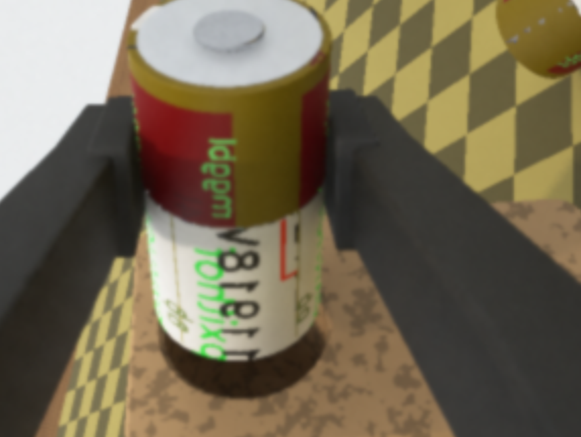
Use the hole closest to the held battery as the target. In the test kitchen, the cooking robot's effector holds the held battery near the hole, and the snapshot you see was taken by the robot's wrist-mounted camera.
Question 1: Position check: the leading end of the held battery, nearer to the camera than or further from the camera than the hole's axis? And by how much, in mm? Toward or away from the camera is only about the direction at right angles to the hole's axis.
2.1 mm further
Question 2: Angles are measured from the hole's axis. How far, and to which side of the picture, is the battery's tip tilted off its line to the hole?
3° to the left
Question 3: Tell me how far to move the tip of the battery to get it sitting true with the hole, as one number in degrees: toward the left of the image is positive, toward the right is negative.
-3°
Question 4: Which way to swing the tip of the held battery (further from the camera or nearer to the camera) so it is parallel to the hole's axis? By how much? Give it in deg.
3 degrees further
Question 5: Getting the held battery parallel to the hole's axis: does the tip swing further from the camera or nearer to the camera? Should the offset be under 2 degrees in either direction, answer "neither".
further
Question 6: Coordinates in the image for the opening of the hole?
(245, 324)
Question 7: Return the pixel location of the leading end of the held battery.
(237, 296)
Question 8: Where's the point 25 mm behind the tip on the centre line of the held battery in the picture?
(234, 202)
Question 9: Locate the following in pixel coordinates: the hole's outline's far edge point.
(238, 263)
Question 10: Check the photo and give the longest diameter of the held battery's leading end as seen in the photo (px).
164
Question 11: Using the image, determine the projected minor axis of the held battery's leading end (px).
121
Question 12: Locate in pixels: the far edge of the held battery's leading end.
(231, 239)
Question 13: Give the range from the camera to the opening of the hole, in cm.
19.4 cm
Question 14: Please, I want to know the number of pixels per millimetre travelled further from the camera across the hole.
3.9
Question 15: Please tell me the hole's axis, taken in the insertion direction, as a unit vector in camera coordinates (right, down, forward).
[0.07, 0.75, 0.66]
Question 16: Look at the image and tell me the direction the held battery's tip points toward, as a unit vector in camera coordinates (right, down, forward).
[0.02, 0.79, 0.62]
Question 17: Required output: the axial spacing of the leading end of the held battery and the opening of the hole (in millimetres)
6.7
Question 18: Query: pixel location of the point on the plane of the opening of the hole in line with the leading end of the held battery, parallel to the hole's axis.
(239, 317)
